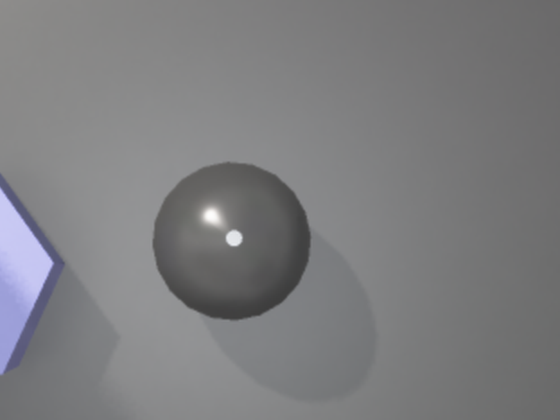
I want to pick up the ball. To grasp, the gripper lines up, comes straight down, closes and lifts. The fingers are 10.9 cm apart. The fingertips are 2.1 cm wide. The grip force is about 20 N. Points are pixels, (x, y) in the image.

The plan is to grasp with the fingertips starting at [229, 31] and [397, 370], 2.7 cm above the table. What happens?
It slips out as the fingers close.
